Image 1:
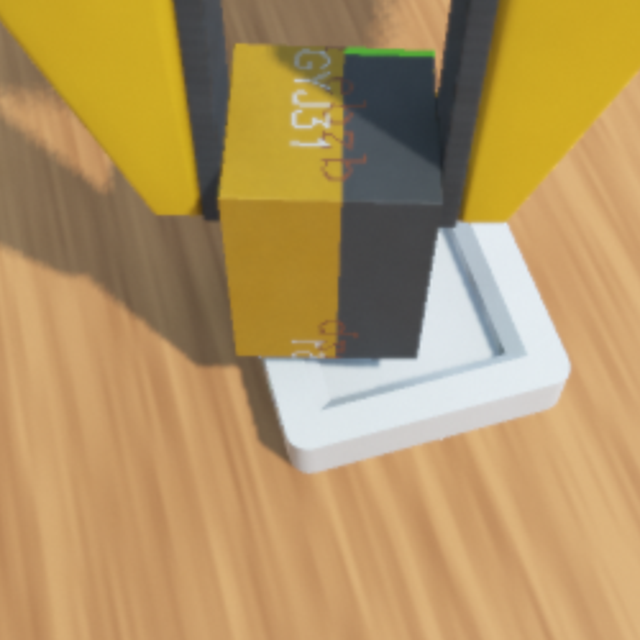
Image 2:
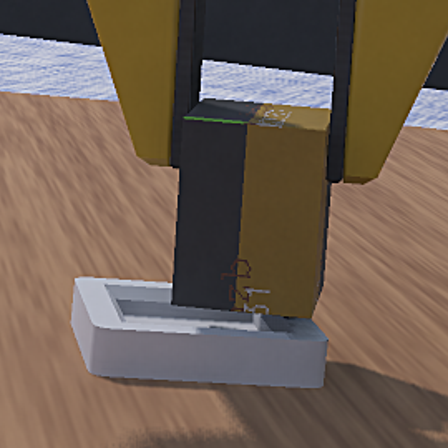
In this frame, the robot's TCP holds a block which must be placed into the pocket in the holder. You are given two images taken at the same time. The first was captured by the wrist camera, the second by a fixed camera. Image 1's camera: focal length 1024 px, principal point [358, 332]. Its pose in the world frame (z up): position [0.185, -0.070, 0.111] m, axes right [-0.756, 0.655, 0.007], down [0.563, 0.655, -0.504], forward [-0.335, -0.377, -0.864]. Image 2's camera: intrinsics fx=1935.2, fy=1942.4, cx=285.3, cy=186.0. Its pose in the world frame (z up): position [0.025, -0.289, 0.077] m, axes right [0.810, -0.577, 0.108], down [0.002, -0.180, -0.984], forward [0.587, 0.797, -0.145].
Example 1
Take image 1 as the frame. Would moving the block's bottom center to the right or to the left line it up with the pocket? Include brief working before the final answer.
Bottom at [328, 285], pocket at [392, 293]
Gap along the axis ≈ 2.1 mm
Pushed straight in, it lands at [329, 297]
Its miss has a component of 63.0 px to the left
Scale that way ≈ 10.65 px/mm
Offset = 63.0 / 10.65 = 5.9 mm
Answer: Right
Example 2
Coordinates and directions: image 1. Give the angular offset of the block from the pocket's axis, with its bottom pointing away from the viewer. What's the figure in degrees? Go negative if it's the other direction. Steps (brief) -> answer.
Bottom at [328, 285]
20 mm back along its center line: [332, 131]
If it were straight, that would be at [324, 140]
The difference has a component of 9.8 px away from the viewer
At about 10.18 px/mm, that's 9.8 / 10.18 = 1.0 mm
Its top leans asin(1.0 / 20) = 3° that way, so its bottom points toward the viewer
Answer: -3
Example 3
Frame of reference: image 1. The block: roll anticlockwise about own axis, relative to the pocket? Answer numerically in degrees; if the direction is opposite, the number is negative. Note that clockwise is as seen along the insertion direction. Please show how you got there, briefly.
Across its bottom, its midline runs from [242, 283] to [414, 287]
Matched to the pocket, that would run from [244, 303] to [410, 267]
So it's rolled about 17° clockwise
Answer: -17
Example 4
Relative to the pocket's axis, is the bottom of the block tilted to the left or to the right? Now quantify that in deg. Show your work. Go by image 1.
Bottom at [328, 285]
20 mm back along its center line: [332, 131]
If it were straight, that would be at [324, 140]
The difference has a component of 8.0 px to the right
At about 13.26 px/mm, that's 8.0 / 13.26 = 0.6 mm
Its top leans asin(0.6 / 20) = 2° that way, so its bottom points to the left
Answer: 2° left
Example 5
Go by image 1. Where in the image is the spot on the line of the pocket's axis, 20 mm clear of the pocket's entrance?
[401, 154]
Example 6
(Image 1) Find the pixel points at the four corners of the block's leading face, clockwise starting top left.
[248, 216], [412, 220], [417, 360], [236, 356]
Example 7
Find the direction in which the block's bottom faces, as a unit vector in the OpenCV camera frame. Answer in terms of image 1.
[-0.04, 0.54, 0.84]
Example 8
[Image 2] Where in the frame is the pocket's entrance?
[196, 307]
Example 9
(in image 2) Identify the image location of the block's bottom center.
[249, 295]
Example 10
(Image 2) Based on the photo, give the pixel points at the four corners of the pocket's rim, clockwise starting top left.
[116, 287], [255, 296], [281, 329], [132, 320]
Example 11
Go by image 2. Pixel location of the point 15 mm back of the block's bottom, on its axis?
[258, 167]
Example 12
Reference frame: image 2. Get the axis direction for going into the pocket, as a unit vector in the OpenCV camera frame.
[-0.11, 0.98, 0.14]
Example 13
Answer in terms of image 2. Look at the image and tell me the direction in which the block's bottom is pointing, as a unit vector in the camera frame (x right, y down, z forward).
[-0.07, 0.98, 0.19]
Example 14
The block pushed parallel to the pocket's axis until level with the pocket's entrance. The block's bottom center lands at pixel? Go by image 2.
[247, 313]
